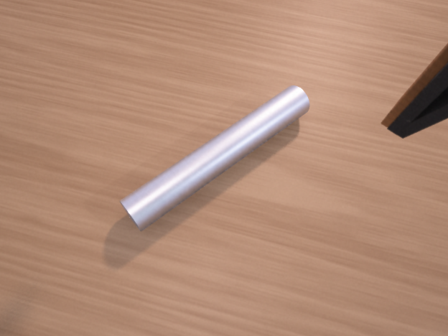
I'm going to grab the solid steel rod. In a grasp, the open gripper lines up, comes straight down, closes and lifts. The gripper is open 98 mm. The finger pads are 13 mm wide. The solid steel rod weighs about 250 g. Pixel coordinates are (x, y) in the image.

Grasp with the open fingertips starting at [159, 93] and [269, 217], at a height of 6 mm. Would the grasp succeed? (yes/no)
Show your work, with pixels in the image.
Way in: clear.
The fingers overlap it by 12 mm from their tips.
Width at the pads: 18 mm
Once gripped, the pads press on it head-on.
Weight: about 250 g
Center of mass: [221, 153], 3 mm horizontally from the middle of where it's gripped
The pads can hold that.
Answer: yes
